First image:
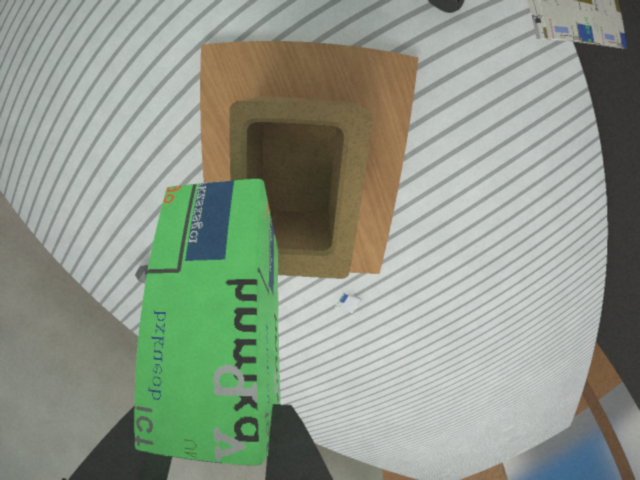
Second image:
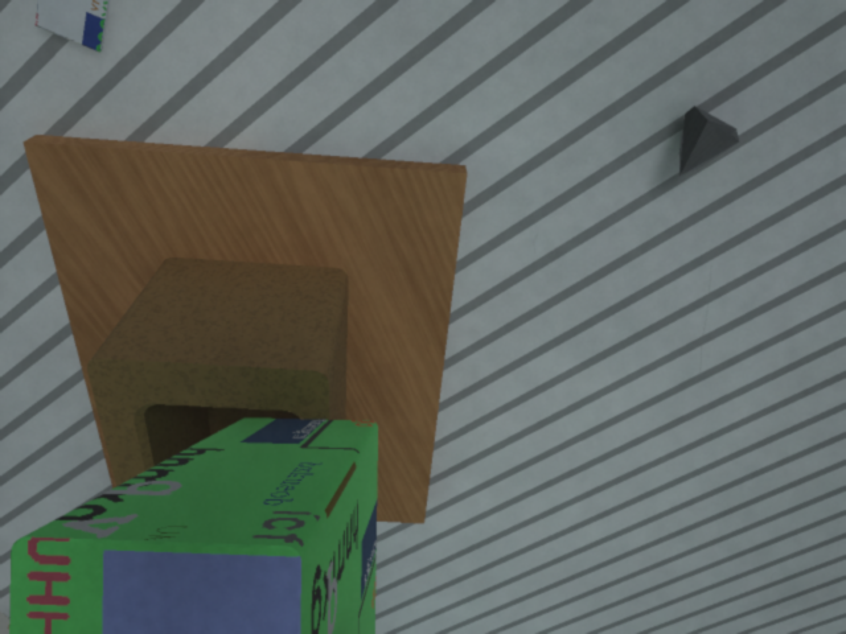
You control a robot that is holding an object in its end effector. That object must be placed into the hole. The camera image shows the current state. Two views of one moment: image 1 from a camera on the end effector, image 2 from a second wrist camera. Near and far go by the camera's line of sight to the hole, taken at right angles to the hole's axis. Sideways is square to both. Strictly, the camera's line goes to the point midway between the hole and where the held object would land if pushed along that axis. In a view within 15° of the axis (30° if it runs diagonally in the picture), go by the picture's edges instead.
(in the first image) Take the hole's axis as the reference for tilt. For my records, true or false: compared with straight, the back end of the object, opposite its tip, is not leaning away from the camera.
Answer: False
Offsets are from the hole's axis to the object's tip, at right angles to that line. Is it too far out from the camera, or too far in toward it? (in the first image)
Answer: Too far out from the camera, 18 mm.
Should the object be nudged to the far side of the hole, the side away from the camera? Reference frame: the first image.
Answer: No
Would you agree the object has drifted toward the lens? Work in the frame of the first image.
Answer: No
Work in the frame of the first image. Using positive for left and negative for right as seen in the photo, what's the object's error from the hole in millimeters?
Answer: +20 mm
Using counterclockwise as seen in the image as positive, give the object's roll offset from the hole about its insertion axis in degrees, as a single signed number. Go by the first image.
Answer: 4
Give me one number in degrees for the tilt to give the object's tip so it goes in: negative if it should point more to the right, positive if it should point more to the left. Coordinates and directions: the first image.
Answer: -16°
